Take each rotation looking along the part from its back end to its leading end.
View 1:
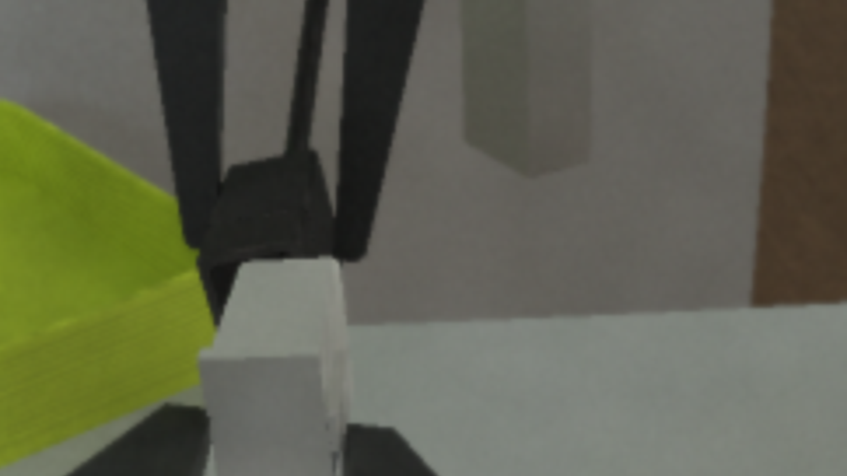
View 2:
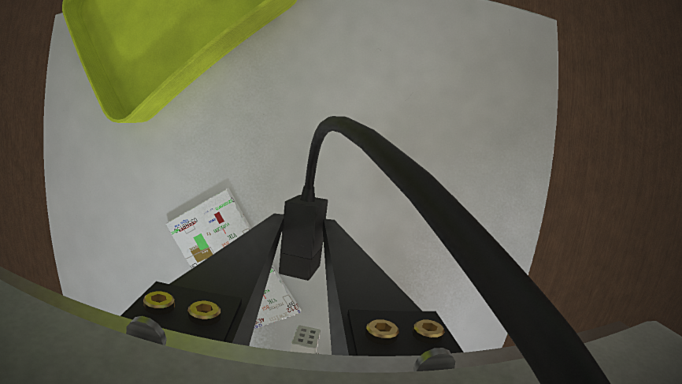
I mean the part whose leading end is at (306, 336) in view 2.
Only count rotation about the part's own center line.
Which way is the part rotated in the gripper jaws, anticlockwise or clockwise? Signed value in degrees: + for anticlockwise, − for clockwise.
12
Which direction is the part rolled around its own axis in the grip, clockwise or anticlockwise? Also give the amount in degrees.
12 degrees anticlockwise
